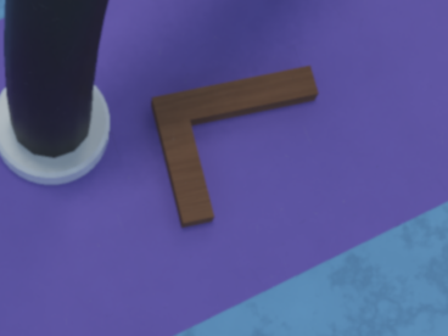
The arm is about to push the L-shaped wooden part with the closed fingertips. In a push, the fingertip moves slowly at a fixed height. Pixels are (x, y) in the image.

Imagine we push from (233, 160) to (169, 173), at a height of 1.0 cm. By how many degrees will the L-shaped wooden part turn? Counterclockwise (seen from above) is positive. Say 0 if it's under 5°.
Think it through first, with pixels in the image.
In the image, it goes mostly left.
The center of mass is at (215, 127).
The push's line passes below the center of mass.
Pushing left, below the center of mass, turns it clockwise.
Answer: -17
